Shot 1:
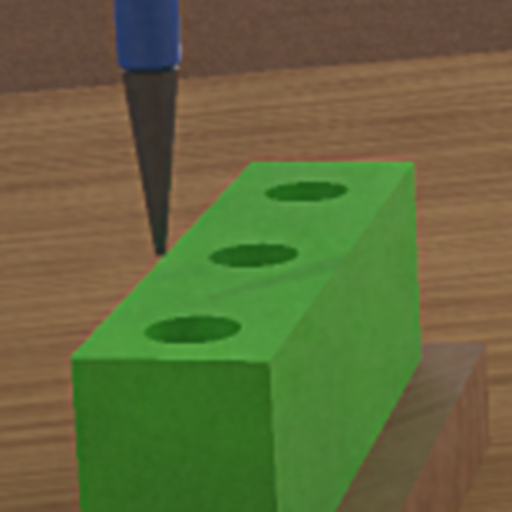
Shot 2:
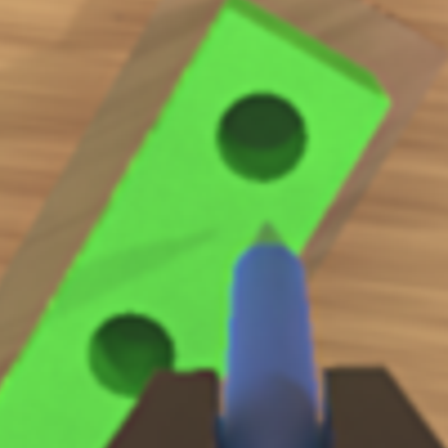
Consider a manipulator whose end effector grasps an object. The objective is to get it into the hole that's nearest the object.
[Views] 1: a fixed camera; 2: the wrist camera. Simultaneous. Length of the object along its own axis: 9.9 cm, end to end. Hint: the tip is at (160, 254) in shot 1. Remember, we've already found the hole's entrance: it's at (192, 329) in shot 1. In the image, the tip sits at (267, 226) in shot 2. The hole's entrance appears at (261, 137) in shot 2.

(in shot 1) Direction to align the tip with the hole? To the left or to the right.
right
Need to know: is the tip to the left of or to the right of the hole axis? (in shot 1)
left
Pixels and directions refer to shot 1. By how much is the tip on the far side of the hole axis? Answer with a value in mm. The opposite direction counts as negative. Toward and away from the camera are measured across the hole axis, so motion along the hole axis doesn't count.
10.5
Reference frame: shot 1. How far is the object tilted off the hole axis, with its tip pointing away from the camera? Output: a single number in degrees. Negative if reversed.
0
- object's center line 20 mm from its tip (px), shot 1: (152, 112)
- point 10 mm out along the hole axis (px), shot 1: (188, 257)
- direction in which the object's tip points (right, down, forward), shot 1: [0.05, 0.98, 0.21]
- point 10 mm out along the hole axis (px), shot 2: (261, 150)
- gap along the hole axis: 7.8 mm
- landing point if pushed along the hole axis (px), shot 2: (267, 213)
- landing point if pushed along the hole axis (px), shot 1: (163, 309)
